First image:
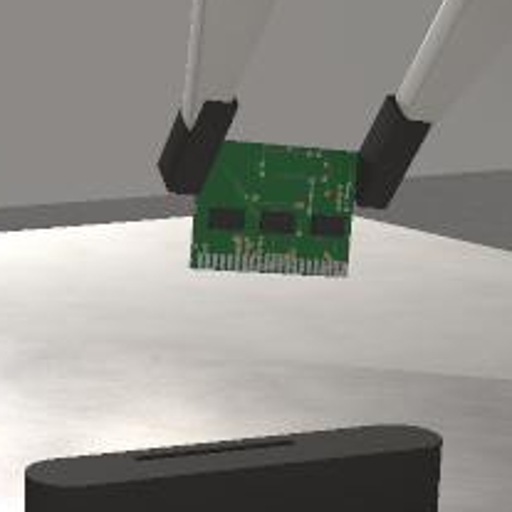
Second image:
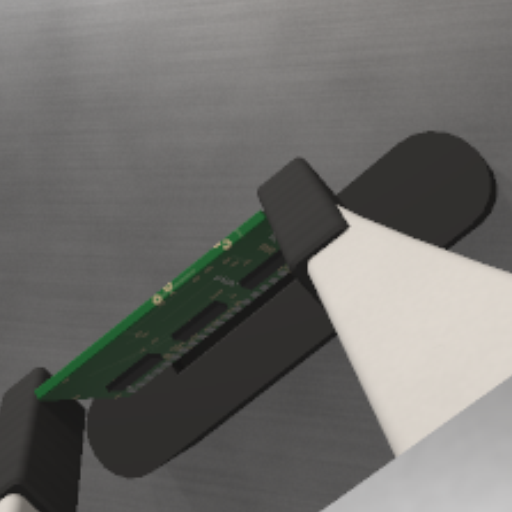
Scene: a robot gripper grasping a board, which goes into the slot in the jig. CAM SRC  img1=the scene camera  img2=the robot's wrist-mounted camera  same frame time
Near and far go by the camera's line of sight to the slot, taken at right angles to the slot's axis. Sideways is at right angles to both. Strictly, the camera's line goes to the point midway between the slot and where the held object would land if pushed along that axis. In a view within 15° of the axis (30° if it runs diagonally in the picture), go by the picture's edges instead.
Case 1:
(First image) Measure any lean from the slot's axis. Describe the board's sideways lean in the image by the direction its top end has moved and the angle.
Right, 3°
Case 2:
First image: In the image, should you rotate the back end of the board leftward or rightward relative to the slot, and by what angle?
Leftward, 3°
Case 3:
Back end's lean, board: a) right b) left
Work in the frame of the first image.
a
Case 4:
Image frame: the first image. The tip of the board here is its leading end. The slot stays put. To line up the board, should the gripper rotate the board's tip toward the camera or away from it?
Rotate the tip 9° away from the camera.
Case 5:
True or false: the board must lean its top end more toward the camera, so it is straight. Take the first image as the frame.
True
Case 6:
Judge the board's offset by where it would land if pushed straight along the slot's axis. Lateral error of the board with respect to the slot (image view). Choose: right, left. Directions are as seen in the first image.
Right
